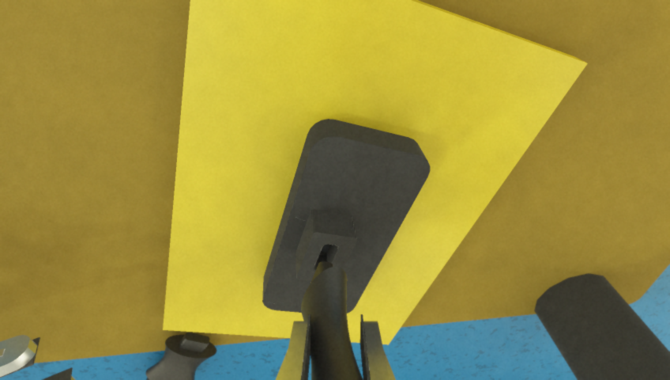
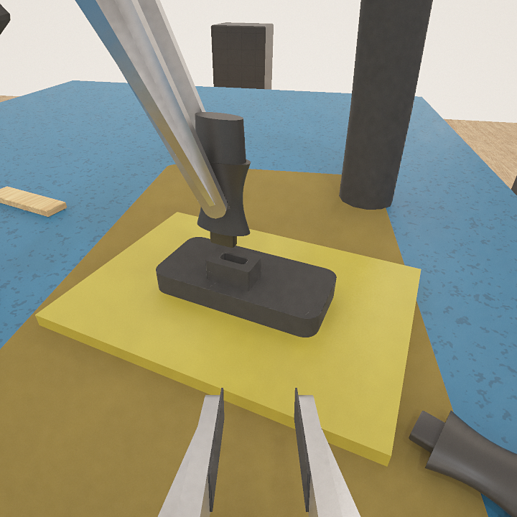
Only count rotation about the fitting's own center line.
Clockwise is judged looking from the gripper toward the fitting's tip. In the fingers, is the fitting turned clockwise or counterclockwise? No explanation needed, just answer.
clockwise
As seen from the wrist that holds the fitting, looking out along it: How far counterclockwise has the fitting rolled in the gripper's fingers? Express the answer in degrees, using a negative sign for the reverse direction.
-18
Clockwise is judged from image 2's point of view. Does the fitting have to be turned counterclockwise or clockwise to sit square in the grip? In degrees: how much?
counterclockwise, 18°
